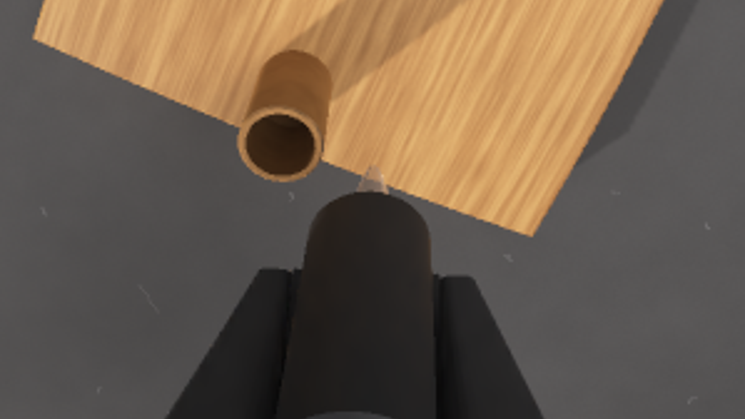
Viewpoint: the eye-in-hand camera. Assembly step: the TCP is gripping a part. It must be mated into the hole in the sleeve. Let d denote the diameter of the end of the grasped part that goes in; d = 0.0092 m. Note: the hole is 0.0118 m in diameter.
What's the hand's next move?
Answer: Shift the part 15 mm to the left and 5 mm further from the camera. Then guide it straight in.
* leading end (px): (373, 170)
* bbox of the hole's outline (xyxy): [245, 113, 315, 176]
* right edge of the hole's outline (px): (315, 150)
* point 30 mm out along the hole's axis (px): (256, 244)
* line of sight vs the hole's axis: 28.2°
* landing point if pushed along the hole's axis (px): (375, 129)
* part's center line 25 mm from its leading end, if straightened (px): (369, 264)
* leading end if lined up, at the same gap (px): (270, 187)
